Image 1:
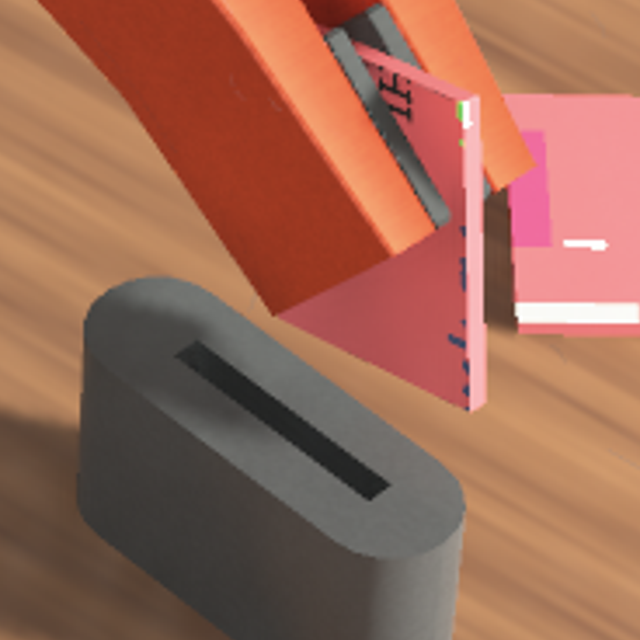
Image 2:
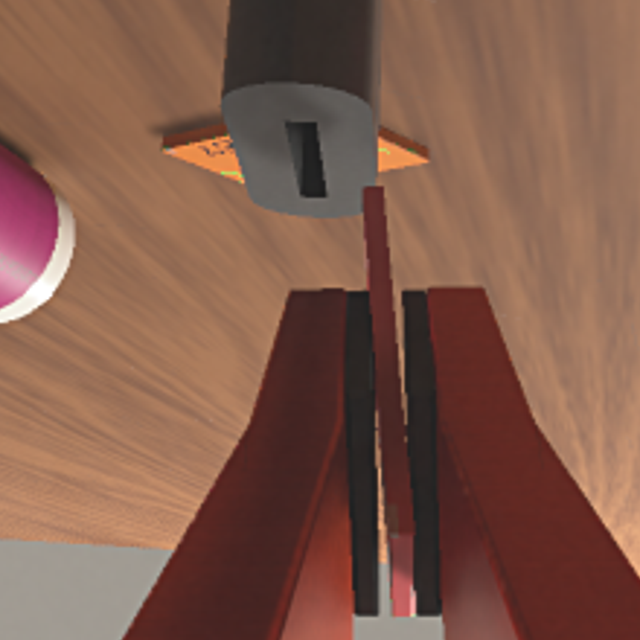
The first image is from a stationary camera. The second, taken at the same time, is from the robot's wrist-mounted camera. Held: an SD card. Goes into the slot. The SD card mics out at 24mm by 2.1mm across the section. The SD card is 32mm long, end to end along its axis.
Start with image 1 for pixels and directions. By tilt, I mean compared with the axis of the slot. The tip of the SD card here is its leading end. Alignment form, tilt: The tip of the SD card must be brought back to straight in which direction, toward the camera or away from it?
The tip must be brought back 13° away from the camera.

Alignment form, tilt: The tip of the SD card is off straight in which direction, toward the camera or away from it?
The tip is off straight by 13° toward the camera.

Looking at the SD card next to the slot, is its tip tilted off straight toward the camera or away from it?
Its tip is tilted off toward the camera.

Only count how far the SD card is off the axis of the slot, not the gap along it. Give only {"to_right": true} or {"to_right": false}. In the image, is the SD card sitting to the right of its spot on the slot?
{"to_right": true}

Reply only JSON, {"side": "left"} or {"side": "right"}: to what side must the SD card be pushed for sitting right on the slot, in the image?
{"side": "left"}

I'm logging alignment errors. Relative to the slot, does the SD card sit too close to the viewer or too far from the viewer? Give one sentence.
It sits too far from the viewer.

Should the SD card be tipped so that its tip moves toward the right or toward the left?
Its tip should move toward the left.

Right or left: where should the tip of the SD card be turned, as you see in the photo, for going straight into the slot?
left
